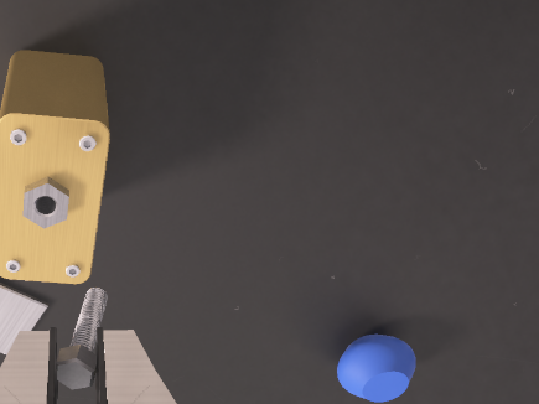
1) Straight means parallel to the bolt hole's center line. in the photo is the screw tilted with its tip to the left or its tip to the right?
right

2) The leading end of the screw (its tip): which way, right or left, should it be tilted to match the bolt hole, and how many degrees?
Left, 12°

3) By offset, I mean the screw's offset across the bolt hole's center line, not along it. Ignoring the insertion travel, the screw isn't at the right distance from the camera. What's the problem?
It's too far from the camera.

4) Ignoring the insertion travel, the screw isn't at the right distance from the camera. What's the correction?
Bring it closer to the camera.

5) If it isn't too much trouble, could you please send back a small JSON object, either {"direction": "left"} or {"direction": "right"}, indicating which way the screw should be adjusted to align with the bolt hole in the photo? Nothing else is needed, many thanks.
{"direction": "left"}

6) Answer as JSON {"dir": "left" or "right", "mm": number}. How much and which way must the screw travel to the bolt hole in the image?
{"dir": "left", "mm": 12.5}

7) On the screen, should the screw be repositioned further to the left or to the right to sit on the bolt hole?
It should be repositioned further to the left.
